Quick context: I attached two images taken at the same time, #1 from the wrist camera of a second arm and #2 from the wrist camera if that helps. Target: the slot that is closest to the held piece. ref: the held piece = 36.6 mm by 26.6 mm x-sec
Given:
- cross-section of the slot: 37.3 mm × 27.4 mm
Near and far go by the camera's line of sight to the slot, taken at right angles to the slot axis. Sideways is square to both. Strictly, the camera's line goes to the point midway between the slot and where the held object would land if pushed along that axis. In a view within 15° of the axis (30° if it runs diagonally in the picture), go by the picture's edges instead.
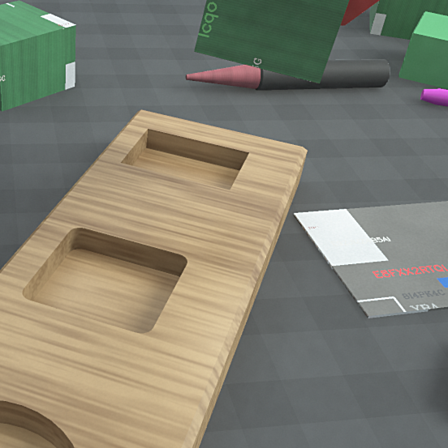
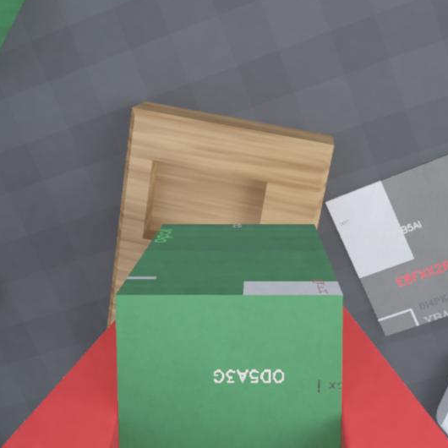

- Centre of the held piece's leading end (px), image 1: (257, 55)
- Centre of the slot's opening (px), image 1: (186, 157)
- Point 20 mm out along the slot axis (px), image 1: (194, 101)
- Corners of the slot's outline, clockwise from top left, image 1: (147, 128), (249, 152), (229, 190), (120, 162)
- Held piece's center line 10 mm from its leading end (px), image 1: (267, 21)
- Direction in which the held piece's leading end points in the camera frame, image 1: [-0.20, 0.79, 0.57]
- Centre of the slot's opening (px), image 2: (203, 211)
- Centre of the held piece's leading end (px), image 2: (238, 277)
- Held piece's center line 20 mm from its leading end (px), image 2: (235, 315)
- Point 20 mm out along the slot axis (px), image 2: (188, 236)
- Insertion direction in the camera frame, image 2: [0.11, -0.19, 0.98]
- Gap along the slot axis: 37.9 mm
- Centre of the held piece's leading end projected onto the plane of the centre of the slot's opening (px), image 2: (256, 218)
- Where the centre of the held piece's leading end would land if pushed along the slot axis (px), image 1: (236, 168)
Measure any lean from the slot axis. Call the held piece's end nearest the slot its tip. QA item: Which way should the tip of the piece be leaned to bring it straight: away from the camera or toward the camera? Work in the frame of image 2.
The tip should be leaned 8.4° toward the camera.
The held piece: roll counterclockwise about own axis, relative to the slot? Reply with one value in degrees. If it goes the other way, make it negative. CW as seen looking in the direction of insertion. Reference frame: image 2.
9.8
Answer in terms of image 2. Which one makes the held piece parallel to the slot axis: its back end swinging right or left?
Left
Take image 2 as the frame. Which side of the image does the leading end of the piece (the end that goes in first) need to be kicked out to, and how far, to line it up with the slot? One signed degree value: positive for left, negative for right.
-3.1°
